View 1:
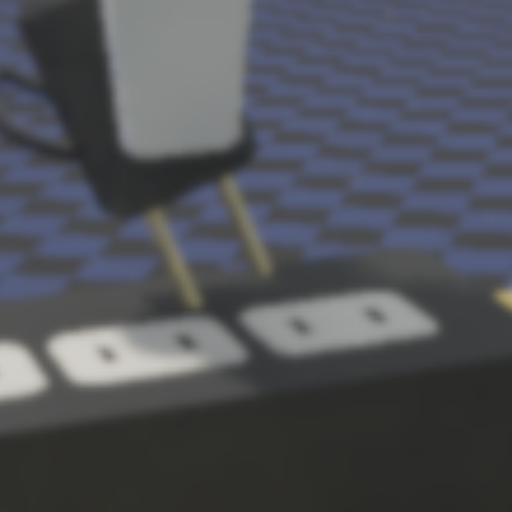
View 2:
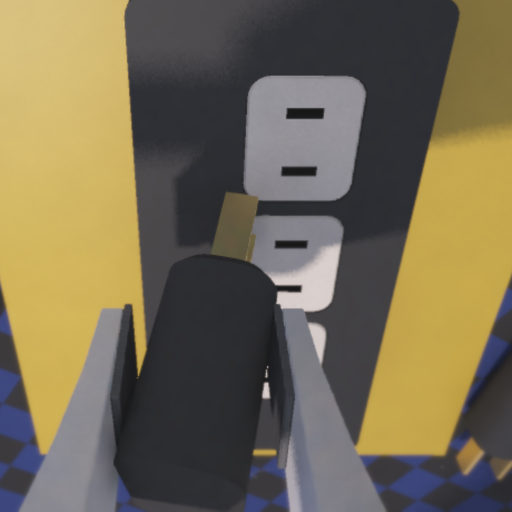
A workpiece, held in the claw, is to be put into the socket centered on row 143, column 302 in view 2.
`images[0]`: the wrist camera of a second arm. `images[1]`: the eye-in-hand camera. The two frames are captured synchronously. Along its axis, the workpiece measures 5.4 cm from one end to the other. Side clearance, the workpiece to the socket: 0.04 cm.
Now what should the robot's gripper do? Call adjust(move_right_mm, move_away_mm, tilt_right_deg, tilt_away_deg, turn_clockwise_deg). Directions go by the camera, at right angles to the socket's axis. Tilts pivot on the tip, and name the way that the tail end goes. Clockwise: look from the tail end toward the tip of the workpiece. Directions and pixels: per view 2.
adjust(14.2, -11.5, 16, -16, 0)
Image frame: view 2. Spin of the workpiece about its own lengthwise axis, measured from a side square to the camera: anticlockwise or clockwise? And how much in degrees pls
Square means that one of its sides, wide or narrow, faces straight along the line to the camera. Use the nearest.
anticlockwise, 7 degrees
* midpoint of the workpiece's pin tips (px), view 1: [227, 288]
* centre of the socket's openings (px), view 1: [337, 320]
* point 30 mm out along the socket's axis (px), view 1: [335, 134]
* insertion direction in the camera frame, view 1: [0.04, 0.94, 0.33]
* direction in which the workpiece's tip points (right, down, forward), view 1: [0.40, 0.90, 0.19]
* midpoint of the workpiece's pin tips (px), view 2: [241, 214]
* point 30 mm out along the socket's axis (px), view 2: [329, 236]
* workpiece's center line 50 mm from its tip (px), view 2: [184, 475]
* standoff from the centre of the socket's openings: 3.8 mm
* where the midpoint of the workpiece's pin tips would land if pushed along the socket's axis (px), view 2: [240, 204]
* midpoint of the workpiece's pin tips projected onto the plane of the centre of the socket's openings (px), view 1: [228, 311]
